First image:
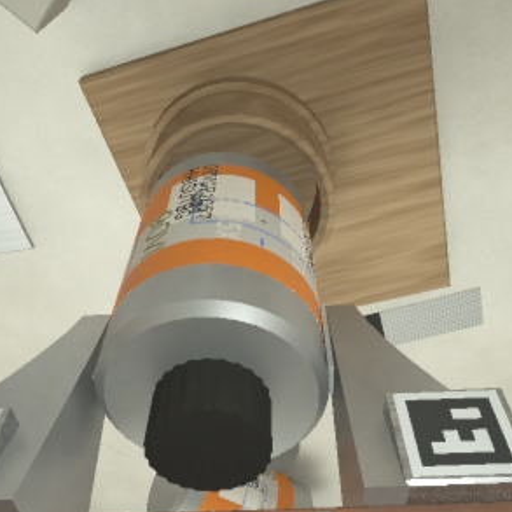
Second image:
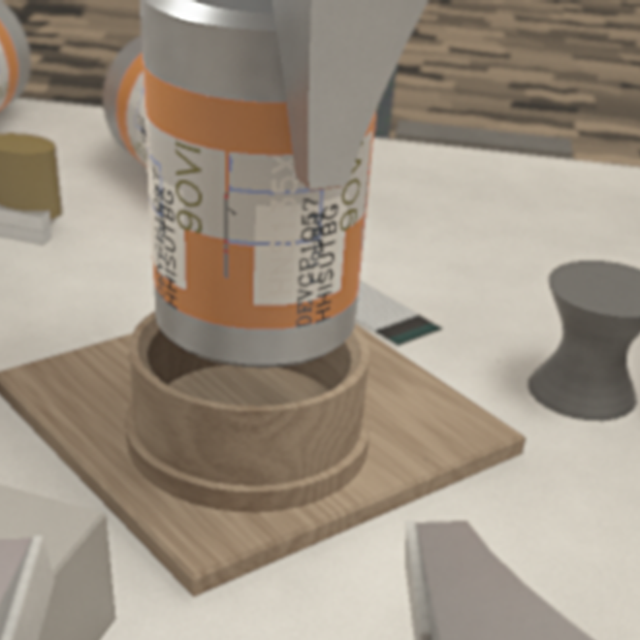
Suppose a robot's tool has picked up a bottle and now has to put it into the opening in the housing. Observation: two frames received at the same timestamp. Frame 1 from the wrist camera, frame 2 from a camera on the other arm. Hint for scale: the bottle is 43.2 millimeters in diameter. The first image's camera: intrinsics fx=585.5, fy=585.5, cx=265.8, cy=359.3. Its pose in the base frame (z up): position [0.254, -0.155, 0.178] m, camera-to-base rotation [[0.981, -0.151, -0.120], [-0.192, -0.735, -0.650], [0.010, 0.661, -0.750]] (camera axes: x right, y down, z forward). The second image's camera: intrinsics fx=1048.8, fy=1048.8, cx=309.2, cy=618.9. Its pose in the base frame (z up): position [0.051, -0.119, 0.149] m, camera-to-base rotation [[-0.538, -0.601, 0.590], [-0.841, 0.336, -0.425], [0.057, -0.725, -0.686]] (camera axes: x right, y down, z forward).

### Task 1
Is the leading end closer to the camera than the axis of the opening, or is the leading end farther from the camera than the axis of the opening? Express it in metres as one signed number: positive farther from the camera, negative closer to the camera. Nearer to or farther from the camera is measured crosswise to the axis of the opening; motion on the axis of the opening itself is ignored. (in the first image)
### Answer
+0.0005

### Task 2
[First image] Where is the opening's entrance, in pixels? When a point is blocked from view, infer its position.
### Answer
(238, 214)

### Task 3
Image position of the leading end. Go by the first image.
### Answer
(226, 228)

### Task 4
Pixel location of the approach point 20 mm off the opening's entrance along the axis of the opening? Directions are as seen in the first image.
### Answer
(235, 253)

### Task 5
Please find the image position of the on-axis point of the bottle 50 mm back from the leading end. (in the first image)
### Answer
(216, 350)

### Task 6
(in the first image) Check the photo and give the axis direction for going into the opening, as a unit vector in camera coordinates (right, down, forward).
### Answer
[-0.01, -0.66, 0.75]

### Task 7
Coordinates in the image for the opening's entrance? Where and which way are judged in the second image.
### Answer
(250, 345)

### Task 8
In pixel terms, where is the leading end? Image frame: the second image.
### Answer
(255, 321)

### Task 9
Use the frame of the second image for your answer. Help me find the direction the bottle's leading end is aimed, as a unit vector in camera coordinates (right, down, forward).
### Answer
[-0.06, 0.73, 0.69]

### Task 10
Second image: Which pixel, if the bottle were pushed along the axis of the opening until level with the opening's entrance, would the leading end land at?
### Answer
(255, 351)

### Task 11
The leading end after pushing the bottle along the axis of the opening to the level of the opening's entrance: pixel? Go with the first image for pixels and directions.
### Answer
(227, 215)

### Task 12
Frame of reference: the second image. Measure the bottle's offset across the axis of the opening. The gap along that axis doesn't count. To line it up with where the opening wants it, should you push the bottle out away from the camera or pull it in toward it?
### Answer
Push out

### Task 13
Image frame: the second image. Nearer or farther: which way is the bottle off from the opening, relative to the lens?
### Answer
Nearer
